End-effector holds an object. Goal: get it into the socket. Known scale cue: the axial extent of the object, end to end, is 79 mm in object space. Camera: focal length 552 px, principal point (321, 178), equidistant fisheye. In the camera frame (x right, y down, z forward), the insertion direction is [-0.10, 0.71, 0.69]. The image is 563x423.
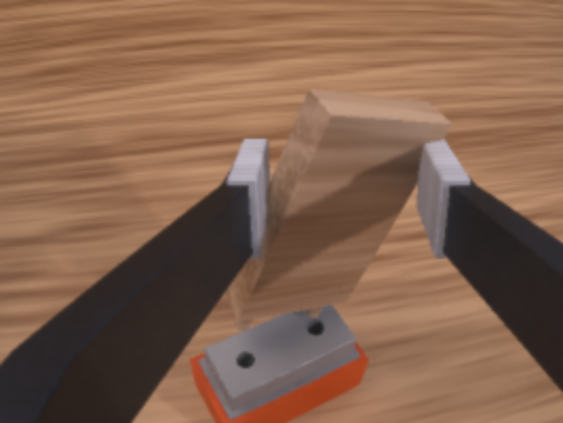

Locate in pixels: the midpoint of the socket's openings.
(281, 343)
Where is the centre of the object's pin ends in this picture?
(277, 319)
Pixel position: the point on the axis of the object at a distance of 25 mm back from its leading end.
(305, 265)
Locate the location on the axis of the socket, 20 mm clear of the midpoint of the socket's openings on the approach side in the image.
(284, 311)
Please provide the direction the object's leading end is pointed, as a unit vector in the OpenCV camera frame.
[-0.37, 0.78, 0.51]
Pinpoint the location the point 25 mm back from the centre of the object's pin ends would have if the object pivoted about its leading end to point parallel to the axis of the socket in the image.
(280, 273)
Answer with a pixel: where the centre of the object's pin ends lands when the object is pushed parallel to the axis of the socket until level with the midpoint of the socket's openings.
(276, 329)
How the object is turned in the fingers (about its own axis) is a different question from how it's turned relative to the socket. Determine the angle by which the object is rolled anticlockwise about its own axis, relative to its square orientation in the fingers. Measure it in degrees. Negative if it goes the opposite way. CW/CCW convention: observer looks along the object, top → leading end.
+30.6
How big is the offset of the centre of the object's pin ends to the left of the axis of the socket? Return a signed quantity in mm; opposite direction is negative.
+1.8
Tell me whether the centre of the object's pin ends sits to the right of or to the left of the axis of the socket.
left
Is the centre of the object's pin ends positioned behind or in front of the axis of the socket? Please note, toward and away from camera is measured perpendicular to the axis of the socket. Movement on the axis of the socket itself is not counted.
behind
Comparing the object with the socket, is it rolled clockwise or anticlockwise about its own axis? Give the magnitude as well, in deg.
3.4 degrees clockwise
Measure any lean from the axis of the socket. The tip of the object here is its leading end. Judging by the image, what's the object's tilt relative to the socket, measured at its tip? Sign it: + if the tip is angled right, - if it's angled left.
-15.9°
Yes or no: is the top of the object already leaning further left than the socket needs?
no
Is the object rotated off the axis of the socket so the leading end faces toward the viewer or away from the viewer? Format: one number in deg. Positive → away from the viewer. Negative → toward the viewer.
-10.7
